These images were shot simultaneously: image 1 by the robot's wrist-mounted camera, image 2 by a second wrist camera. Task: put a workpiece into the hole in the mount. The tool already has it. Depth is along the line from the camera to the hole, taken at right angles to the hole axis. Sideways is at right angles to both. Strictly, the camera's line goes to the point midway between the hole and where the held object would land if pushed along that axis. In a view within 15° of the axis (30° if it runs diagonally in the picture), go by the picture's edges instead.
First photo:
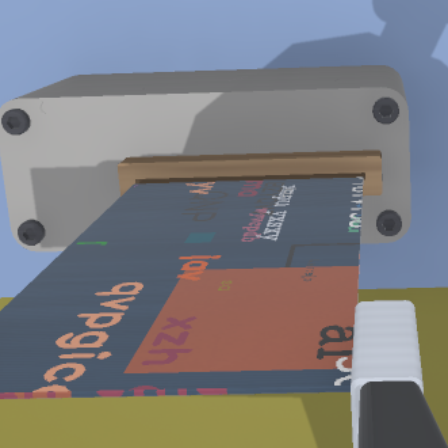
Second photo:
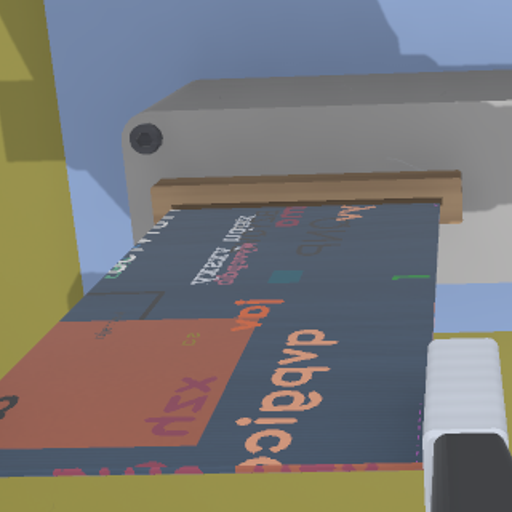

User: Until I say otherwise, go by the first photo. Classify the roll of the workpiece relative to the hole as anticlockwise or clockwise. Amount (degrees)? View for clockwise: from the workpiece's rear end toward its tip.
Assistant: 0 degrees
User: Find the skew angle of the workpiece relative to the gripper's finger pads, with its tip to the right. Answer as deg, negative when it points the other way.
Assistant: 0
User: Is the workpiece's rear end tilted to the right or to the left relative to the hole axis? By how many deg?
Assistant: 0 degrees
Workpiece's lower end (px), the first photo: [248, 182]
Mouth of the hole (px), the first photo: [249, 179]
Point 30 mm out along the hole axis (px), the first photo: [224, 223]
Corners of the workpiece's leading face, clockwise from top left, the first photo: [140, 183], [357, 177], [357, 180], [140, 187]
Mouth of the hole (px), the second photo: [306, 205]
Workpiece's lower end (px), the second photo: [304, 208]
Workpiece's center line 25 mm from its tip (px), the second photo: [280, 254]
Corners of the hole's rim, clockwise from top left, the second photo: [174, 204], [439, 197], [439, 205], [175, 213]
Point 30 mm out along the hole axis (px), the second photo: [277, 261]
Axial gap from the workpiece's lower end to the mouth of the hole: 2.1 mm
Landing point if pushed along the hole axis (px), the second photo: [306, 205]
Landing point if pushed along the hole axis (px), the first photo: [249, 179]
